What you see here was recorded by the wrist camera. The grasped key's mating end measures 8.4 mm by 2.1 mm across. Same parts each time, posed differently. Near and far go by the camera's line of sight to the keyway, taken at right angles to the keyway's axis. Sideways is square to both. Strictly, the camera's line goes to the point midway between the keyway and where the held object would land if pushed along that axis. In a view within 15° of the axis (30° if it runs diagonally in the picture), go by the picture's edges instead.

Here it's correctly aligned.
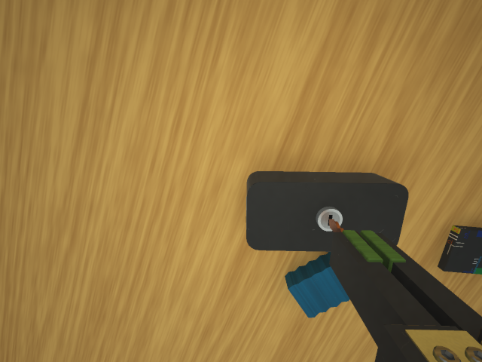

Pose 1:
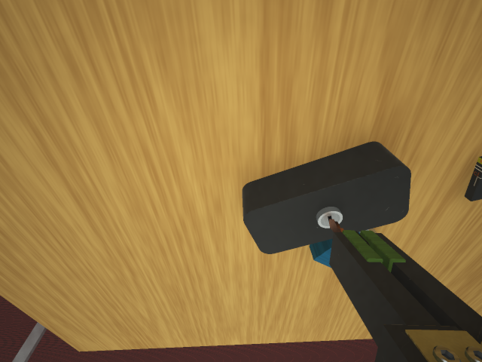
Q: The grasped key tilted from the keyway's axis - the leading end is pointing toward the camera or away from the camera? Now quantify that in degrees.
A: 20° away
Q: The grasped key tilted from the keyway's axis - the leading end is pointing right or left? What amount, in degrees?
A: 8° left
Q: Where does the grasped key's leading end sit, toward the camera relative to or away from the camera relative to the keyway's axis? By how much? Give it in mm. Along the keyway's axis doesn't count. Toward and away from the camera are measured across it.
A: 0.1 mm toward
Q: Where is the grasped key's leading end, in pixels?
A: (330, 220)

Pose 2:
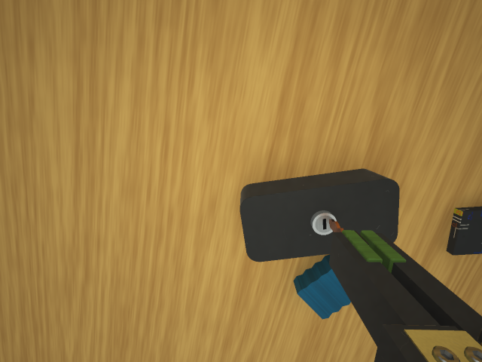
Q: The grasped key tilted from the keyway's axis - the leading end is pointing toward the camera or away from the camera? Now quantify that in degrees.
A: 0°
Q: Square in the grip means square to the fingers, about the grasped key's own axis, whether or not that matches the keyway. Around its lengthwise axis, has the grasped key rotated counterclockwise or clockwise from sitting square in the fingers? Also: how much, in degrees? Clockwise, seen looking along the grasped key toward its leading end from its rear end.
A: 1° counterclockwise
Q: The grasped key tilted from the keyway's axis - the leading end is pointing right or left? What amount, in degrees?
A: 0°
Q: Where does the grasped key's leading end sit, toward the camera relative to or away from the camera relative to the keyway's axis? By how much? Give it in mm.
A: 0.6 mm toward
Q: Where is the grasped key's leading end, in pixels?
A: (330, 220)

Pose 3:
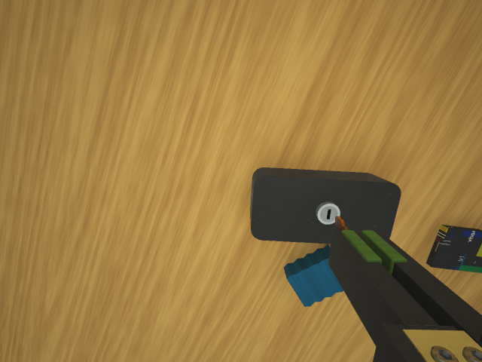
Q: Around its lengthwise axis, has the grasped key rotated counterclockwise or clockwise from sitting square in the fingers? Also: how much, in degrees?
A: 1° clockwise
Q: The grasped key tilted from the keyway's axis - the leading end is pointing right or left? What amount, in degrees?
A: 7° right
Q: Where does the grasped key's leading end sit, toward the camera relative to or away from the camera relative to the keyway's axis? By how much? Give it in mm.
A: 3.4 mm toward
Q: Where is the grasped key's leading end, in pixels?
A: (336, 217)

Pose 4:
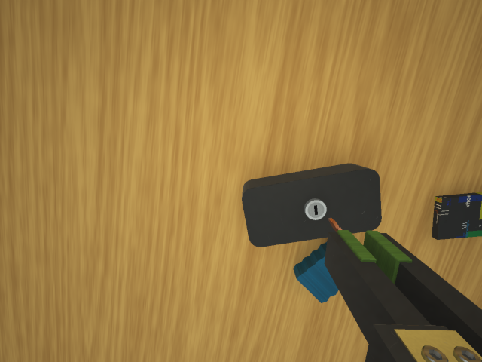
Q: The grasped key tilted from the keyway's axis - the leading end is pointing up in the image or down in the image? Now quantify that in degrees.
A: 4° up
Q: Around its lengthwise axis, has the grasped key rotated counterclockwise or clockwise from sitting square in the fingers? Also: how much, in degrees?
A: 25° counterclockwise
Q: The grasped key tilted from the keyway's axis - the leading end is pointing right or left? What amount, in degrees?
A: 1° left
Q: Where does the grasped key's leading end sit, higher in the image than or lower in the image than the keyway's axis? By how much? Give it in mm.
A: 2.7 mm higher
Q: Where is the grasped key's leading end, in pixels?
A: (329, 219)
